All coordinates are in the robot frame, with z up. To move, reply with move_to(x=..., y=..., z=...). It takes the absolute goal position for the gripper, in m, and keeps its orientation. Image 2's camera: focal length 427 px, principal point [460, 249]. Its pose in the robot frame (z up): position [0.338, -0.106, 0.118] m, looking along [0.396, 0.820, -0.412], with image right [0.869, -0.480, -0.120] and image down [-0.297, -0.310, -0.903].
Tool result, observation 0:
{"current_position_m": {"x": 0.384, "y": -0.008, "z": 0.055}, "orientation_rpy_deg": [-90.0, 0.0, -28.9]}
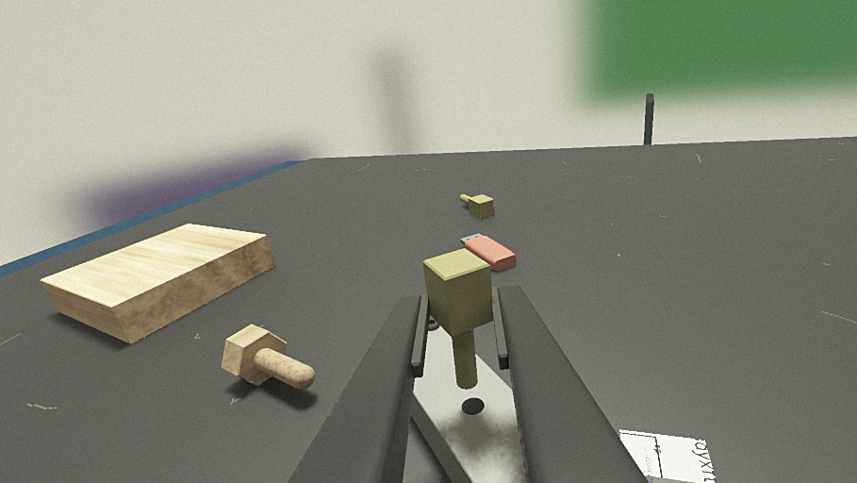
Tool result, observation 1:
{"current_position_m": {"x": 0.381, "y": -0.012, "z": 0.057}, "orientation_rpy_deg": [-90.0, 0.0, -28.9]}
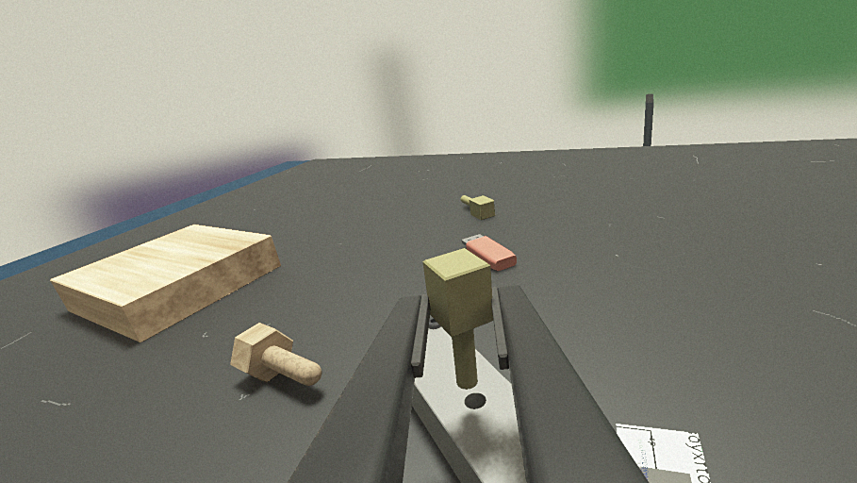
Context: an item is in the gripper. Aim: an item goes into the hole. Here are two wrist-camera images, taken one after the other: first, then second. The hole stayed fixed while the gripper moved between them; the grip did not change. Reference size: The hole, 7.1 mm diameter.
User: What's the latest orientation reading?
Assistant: [-90.0, 0.0, -28.9]
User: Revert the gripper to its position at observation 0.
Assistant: move_to(x=0.384, y=-0.008, z=0.055)
